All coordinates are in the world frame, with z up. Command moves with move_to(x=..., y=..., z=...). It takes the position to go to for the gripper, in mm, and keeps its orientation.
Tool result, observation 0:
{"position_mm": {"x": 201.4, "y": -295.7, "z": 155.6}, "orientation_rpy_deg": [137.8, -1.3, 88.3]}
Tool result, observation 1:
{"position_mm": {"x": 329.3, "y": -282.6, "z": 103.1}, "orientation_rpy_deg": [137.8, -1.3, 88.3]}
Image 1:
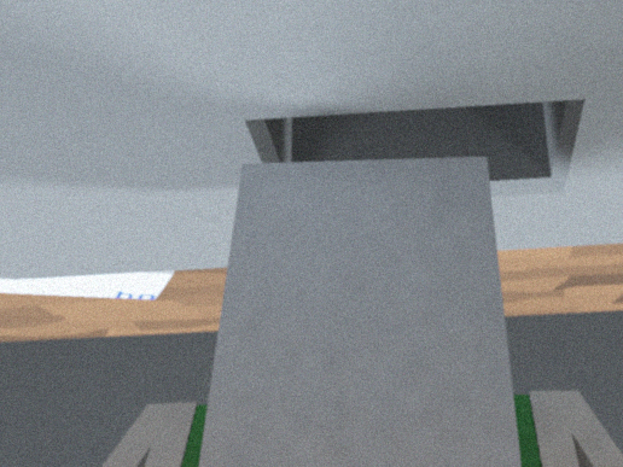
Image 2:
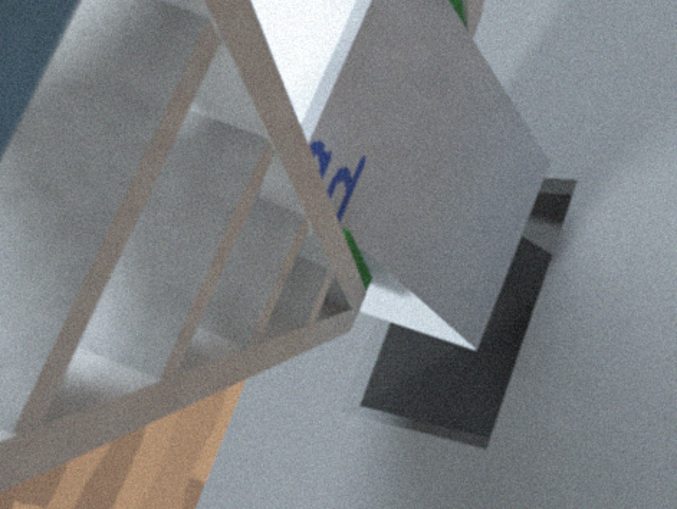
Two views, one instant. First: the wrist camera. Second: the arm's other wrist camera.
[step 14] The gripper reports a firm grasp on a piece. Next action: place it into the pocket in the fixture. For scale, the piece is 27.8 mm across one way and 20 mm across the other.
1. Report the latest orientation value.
[137.8, -1.3, 88.3]
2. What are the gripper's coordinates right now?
{"x": 329.3, "y": -282.6, "z": 103.1}
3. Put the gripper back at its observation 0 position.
move_to(x=201.4, y=-295.7, z=155.6)
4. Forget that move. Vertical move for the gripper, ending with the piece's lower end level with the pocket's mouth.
move_to(x=329.3, y=-282.6, z=94.6)
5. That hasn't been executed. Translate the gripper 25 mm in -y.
move_to(x=329.3, y=-307.6, z=103.1)
